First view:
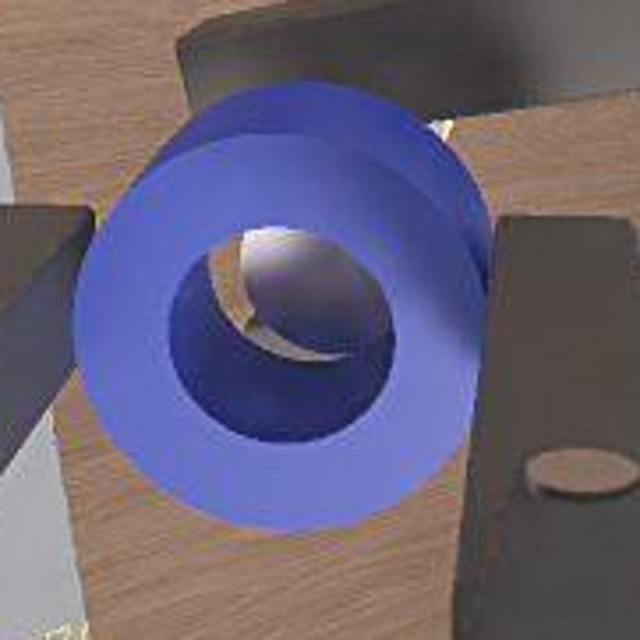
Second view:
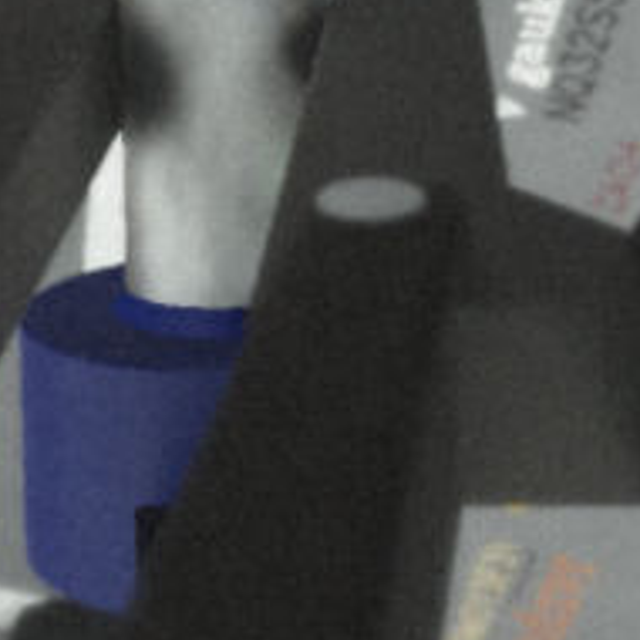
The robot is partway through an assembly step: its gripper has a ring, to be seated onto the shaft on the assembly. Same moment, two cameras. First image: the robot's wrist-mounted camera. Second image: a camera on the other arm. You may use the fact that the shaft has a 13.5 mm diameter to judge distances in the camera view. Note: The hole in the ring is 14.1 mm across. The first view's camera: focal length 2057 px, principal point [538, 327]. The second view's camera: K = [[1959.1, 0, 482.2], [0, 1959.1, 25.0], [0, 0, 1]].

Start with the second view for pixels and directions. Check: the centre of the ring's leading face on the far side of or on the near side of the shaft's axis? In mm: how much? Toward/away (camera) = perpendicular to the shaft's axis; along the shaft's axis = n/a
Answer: 1.6 mm to the far side

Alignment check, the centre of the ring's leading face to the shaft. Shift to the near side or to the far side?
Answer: Near side
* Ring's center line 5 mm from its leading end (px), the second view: [221, 376]
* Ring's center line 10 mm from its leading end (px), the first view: [293, 308]

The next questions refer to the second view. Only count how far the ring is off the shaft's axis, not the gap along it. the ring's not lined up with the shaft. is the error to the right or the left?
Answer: to the left

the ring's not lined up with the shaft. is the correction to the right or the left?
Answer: to the right
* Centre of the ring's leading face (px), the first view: [311, 264]
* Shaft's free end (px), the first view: [336, 264]
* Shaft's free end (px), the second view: [230, 280]
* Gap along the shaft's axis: 2.0 mm

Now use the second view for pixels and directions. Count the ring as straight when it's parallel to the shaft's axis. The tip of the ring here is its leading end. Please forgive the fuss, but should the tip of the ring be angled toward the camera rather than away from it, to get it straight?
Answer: No

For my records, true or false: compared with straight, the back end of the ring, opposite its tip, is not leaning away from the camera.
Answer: False
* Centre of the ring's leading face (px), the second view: [220, 303]
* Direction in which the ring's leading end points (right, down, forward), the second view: [0.01, -0.99, -0.15]
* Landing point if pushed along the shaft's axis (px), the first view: [313, 256]
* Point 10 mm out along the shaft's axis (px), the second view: [233, 429]
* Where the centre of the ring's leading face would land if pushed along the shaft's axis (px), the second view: [220, 274]
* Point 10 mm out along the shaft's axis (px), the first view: [326, 308]
